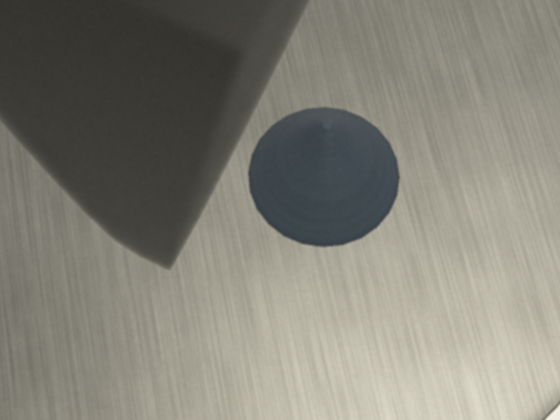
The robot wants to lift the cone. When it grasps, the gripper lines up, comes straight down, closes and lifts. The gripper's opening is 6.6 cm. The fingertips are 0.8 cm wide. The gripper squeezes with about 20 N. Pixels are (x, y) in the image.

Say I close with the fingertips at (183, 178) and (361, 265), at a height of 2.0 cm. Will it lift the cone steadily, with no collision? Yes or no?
No
